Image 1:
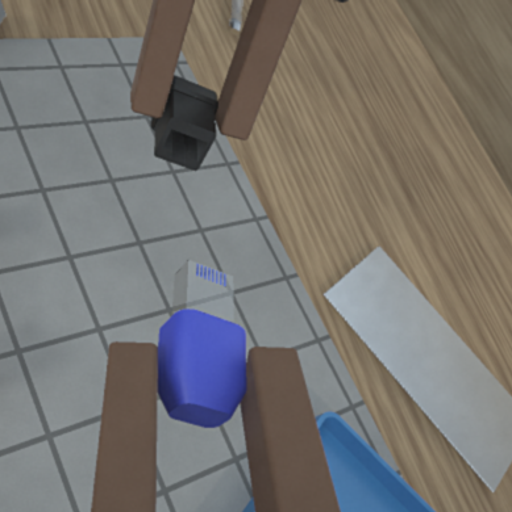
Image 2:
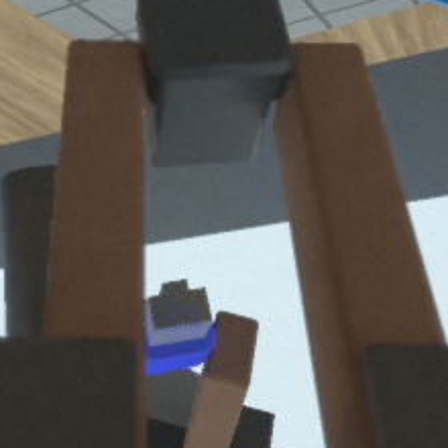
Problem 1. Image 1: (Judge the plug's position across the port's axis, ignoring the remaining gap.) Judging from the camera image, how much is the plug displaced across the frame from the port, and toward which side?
3 mm toward the right
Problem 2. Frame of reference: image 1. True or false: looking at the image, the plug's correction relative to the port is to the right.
False
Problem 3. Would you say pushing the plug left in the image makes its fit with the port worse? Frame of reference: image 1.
No
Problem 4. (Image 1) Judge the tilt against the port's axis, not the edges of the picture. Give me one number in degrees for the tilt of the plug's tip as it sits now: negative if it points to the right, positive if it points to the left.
-4°
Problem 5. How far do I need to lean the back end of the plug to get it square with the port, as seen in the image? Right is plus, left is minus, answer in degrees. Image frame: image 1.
4°
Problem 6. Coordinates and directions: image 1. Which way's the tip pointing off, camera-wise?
Toward the camera.
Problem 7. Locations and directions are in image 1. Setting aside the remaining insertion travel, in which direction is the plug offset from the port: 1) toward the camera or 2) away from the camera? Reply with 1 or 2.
1
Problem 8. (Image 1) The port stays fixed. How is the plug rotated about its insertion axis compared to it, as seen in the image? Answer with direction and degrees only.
clockwise 5 degrees
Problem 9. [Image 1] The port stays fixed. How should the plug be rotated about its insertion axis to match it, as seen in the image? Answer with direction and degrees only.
counterclockwise 5 degrees
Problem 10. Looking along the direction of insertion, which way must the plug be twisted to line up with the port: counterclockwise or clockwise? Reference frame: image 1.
counterclockwise
